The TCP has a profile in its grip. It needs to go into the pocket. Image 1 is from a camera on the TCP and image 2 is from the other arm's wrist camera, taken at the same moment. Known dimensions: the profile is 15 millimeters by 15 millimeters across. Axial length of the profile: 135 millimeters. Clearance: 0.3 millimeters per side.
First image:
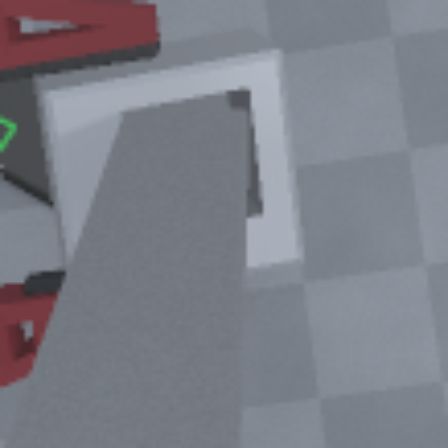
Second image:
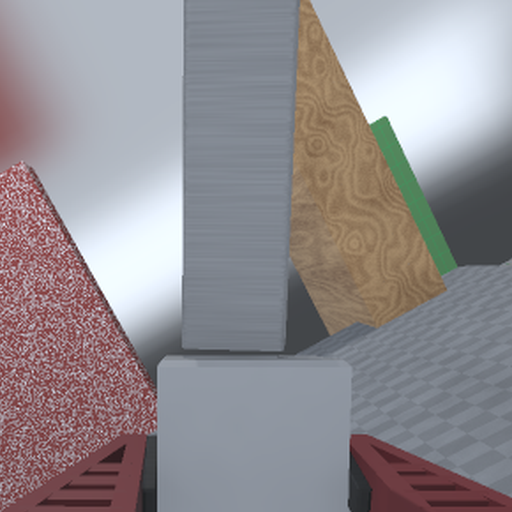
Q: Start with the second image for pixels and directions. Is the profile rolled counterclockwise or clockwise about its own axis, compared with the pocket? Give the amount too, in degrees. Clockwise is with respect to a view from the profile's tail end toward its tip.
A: 8.5 deg clockwise

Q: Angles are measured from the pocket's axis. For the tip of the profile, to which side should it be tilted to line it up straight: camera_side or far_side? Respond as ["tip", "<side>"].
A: ["tip", "camera_side"]

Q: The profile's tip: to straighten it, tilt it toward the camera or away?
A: Toward, by 9.4°.

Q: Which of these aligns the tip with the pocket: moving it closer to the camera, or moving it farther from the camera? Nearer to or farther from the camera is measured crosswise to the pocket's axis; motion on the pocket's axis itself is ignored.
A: farther

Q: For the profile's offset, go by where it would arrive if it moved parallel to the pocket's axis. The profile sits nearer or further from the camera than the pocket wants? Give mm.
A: Nearer, 1 mm.

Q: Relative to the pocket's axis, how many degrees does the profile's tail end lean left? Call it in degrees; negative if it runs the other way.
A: -0.8

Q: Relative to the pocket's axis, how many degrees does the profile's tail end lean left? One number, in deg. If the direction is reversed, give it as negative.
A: -0.8
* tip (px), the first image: (184, 171)
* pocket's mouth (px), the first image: (192, 163)
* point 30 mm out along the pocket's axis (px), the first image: (229, 212)
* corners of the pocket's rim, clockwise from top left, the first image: (119, 111), (249, 87), (263, 215), (137, 237)
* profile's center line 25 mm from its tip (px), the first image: (176, 219)
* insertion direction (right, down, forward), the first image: [0.02, -0.37, 0.93]
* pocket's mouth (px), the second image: (233, 357)
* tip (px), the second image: (235, 341)
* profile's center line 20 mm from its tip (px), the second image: (239, 206)
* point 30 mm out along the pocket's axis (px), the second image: (235, 157)
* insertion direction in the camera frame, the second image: [0.00, 0.99, 0.13]
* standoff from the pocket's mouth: 2 mm
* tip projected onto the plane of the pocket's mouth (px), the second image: (235, 357)
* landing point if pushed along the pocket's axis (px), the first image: (181, 168)
